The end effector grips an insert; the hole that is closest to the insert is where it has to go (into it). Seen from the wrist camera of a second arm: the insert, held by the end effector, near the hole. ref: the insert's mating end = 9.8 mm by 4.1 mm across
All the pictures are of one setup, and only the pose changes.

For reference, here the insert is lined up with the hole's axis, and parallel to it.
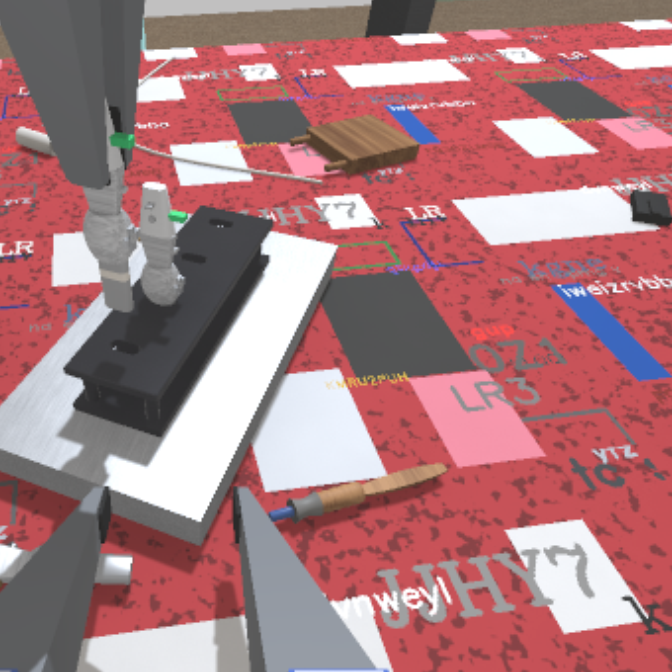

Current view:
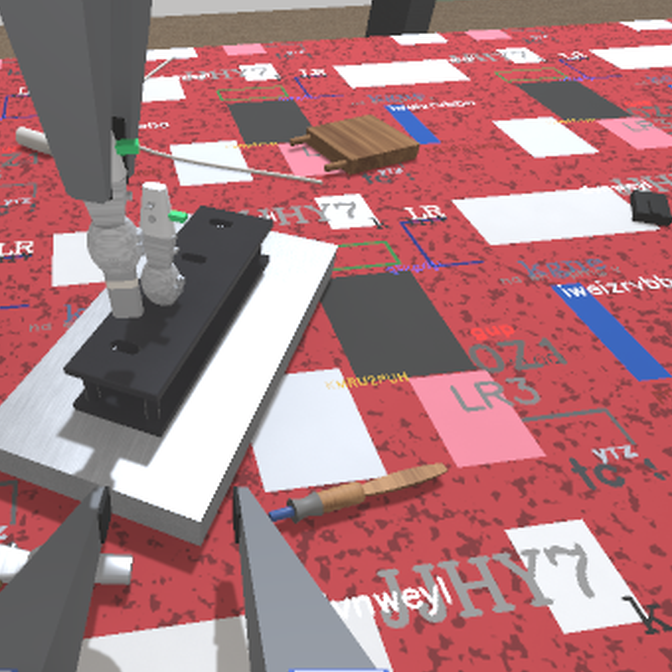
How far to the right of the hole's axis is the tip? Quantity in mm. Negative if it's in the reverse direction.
2.5

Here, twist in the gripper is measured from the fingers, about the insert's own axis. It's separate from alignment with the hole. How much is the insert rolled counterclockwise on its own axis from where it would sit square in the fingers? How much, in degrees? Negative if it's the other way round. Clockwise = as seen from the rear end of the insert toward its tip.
19

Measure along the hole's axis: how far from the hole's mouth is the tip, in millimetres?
16.4 mm

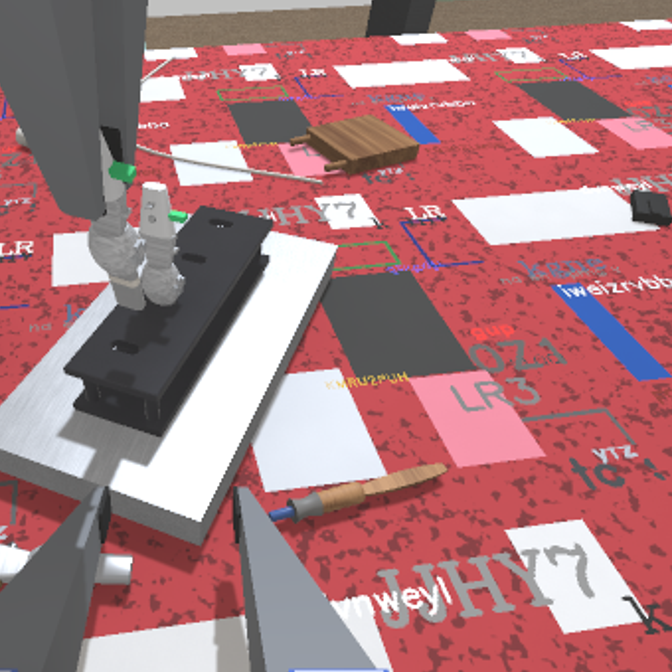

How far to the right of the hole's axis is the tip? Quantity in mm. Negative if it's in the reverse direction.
3.8

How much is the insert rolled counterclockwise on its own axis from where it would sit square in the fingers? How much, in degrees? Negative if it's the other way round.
1

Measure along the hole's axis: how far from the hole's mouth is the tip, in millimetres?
19.2 mm

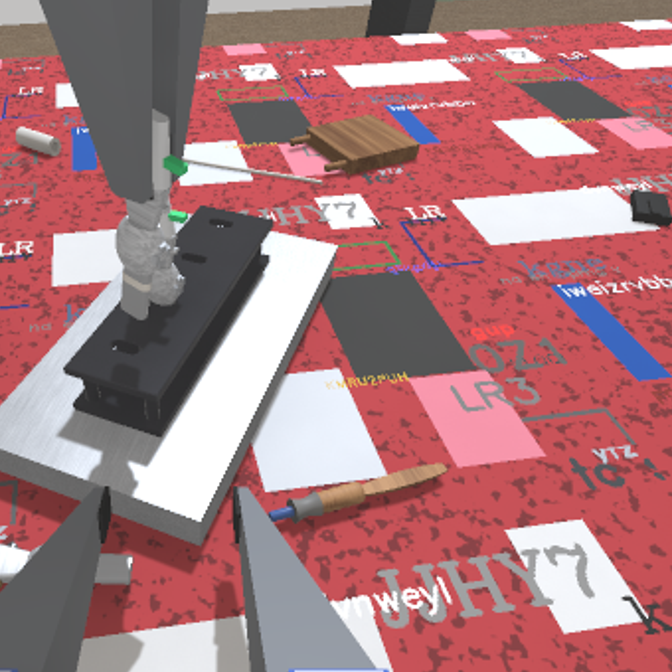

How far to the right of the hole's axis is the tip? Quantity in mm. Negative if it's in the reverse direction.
4.4

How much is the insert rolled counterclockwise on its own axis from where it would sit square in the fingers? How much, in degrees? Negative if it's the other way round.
0

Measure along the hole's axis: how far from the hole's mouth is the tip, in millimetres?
15.6 mm

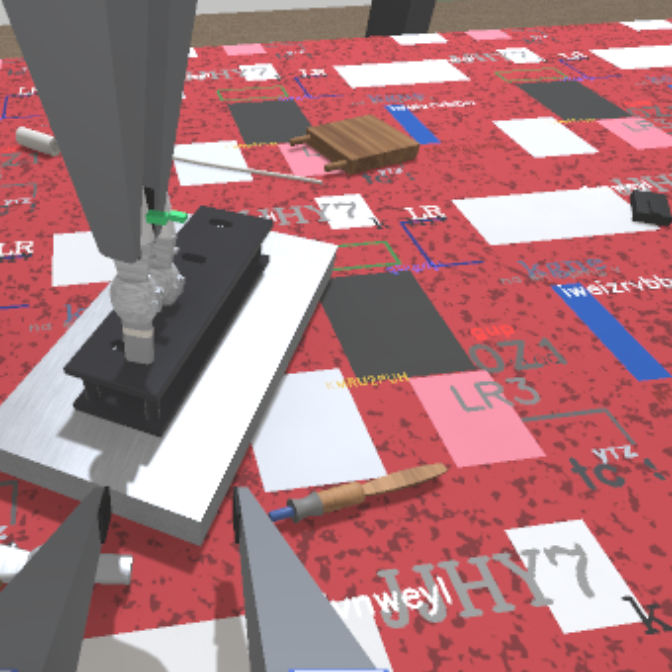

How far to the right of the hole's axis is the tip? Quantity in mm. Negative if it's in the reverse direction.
4.4

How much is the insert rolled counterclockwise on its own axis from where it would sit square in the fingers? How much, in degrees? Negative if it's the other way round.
10

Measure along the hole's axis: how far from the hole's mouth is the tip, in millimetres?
0.6 mm

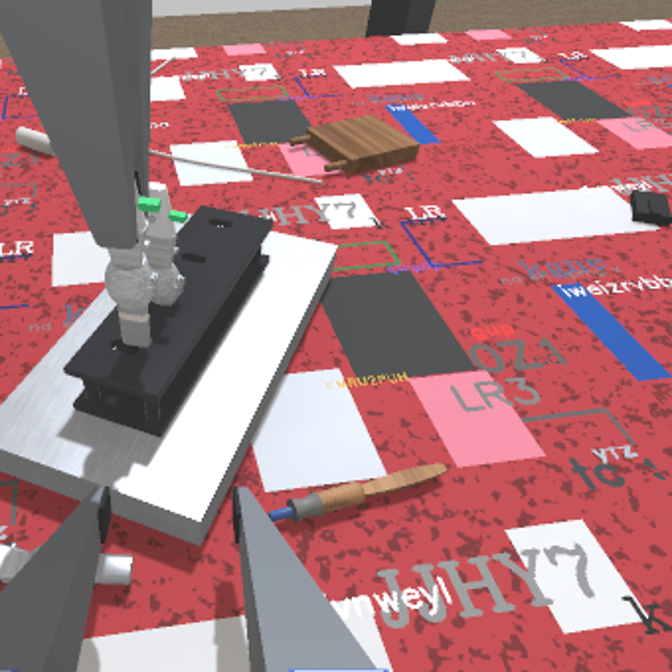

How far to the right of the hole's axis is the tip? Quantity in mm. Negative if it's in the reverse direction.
4.2

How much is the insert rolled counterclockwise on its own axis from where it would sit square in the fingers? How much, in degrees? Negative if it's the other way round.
-1

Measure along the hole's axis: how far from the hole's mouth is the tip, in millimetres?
3.2 mm

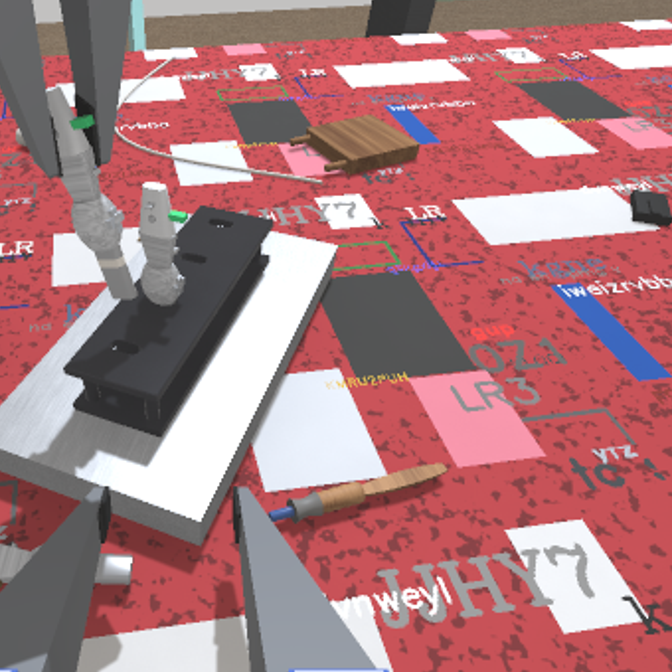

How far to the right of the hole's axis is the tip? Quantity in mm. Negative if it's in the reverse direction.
2.2

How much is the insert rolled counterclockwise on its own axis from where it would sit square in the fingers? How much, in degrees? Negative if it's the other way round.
31

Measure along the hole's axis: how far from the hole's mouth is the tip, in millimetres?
15.6 mm
